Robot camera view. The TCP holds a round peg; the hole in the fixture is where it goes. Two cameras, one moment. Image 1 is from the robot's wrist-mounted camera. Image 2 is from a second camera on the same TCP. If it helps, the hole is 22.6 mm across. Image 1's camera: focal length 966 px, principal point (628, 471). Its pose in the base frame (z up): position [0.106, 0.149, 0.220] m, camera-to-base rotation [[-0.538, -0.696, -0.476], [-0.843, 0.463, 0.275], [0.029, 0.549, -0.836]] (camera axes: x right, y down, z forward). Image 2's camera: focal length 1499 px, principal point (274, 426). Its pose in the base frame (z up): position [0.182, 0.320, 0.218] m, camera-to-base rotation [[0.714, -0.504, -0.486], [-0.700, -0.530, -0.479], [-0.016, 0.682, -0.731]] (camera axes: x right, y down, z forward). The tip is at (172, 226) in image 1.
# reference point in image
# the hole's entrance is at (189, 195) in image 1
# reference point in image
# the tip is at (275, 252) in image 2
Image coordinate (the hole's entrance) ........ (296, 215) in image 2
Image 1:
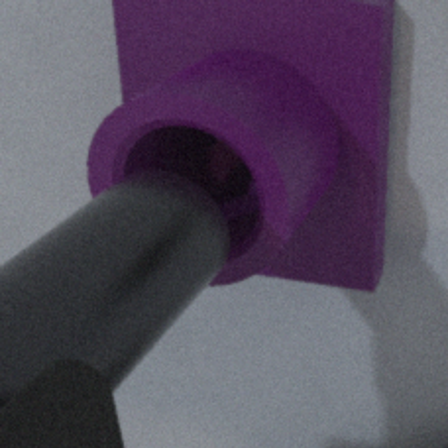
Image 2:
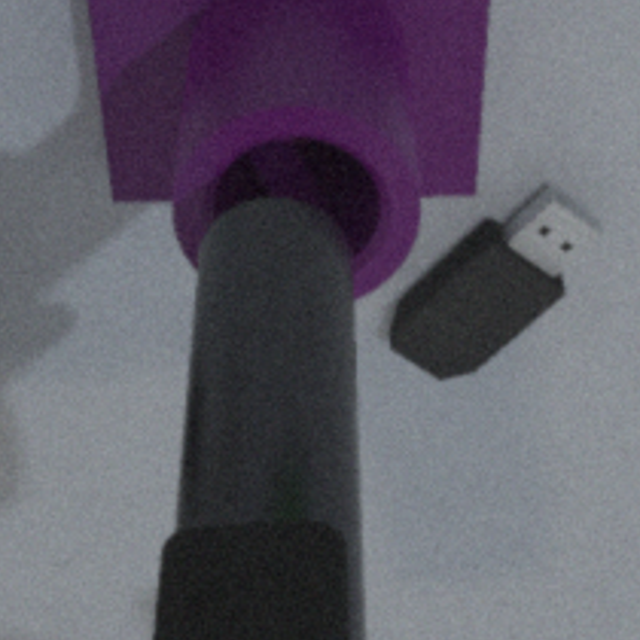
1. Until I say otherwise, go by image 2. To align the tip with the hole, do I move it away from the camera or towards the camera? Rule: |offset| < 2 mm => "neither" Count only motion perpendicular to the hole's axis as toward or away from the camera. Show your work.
Image 2: tip at (275, 252), hole at (296, 215)
Image 1: tip at (172, 226), hole at (189, 195)
Let g be the gap along the axis, d the offset away from image 2's camera, and s the offset to the right in image 2
s ≈ -2.6 mm
In image 2 it looks 4.8 mm out along the axis: 0.57 g + 0.82 d + 0.01 s = 4.8
In image 1 it looks 5.7 mm out along the axis: 0.46 g - 0.59 d - 0.66 s = 5.7
Solving: g = 8.6 mm, d = -0.1 mm
Final answer: neither
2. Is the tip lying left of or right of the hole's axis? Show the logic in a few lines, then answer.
Tip at (275, 252), hole at (296, 215)
Gap along the axis ≈ 8.4 mm
Pushed straight in, it lands at (276, 215)
Its miss has a component of 19.5 px left
Scale that way ≈ 7.48 px/mm
Offset = 19.5 / 7.48 = 2.6 mm
Final answer: Left
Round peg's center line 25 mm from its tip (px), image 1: (108, 284)
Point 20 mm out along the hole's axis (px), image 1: (144, 235)
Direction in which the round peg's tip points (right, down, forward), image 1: [-0.03, -0.55, 0.84]
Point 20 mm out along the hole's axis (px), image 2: (295, 308)
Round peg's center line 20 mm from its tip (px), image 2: (273, 352)
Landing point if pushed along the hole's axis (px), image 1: (189, 209)
